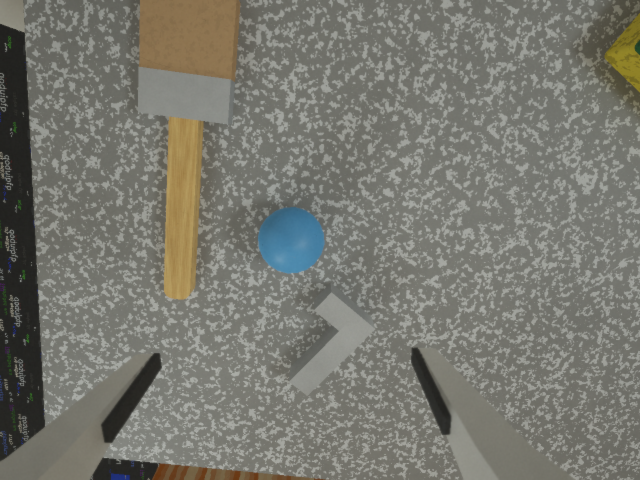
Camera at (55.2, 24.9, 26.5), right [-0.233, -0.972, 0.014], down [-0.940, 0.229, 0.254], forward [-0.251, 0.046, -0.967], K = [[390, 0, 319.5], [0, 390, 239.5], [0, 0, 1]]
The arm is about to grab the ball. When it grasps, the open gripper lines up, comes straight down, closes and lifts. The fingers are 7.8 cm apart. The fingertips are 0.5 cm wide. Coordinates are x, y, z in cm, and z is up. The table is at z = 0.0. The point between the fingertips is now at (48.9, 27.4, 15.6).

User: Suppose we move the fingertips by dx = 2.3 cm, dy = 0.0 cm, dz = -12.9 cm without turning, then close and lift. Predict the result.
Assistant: A finger catches its edge, and pushes it aside.

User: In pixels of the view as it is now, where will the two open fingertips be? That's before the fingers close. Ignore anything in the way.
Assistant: (228, 211) and (354, 209)

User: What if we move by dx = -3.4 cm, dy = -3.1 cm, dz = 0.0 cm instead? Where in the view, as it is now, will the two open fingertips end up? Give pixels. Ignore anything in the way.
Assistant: (285, 428) and (520, 422)

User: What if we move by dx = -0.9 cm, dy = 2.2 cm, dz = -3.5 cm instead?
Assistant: (149, 343) and (340, 339)

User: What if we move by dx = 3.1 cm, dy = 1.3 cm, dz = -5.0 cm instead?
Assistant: (153, 236) and (339, 232)

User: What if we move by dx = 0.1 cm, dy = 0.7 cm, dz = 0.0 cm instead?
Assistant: (141, 362) and (390, 357)

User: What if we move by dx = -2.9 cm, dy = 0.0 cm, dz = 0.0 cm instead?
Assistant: (191, 436) and (426, 430)

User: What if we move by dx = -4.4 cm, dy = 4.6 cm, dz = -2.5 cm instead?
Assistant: (111, 442) and (303, 438)

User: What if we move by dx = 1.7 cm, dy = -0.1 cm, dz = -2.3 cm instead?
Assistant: (172, 282) and (390, 278)
